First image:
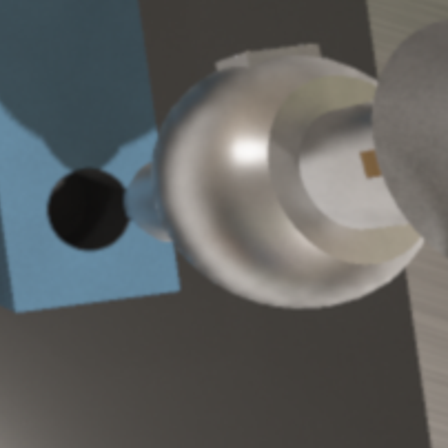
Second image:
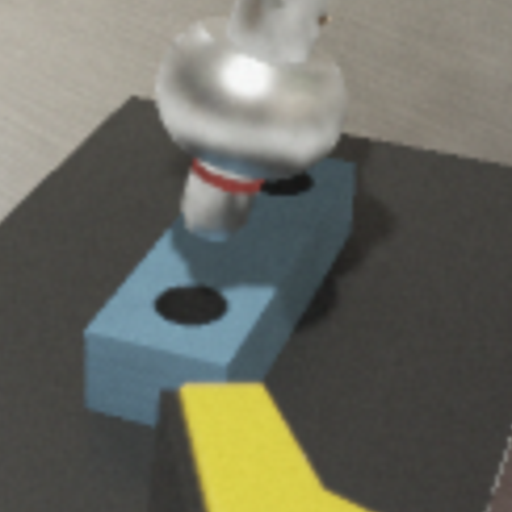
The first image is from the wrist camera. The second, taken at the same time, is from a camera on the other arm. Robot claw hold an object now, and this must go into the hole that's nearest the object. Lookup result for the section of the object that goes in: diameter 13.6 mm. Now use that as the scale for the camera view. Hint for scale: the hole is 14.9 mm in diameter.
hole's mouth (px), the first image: (89, 209)
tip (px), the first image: (149, 204)
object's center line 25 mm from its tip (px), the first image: (265, 183)
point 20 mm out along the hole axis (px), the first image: (142, 218)
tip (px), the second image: (208, 229)
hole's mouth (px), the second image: (191, 304)
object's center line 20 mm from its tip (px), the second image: (238, 139)
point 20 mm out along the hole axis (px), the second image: (192, 219)
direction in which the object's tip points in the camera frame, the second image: [-0.22, 0.85, 0.48]
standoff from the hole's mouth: 17 mm
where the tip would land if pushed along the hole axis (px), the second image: (206, 302)
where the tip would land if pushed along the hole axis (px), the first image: (102, 197)

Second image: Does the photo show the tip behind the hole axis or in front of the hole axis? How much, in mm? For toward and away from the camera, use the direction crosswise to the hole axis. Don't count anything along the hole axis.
1 mm behind

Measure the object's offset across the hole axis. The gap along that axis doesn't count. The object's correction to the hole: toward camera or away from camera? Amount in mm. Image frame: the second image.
Toward camera, 1 mm.

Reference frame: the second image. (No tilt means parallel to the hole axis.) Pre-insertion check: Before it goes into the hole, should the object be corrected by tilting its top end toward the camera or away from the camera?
Its top end should be tilted 4° toward the camera.

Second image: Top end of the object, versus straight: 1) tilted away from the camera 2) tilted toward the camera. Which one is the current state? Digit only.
1

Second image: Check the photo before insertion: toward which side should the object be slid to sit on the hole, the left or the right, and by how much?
The left, 3 mm

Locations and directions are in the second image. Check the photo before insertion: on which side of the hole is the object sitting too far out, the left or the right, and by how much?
The right, 3 mm

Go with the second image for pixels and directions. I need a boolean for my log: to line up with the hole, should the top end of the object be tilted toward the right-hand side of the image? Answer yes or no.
no

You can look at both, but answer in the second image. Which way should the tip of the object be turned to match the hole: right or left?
Right

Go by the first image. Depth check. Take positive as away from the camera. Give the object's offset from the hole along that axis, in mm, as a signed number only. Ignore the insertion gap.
+2
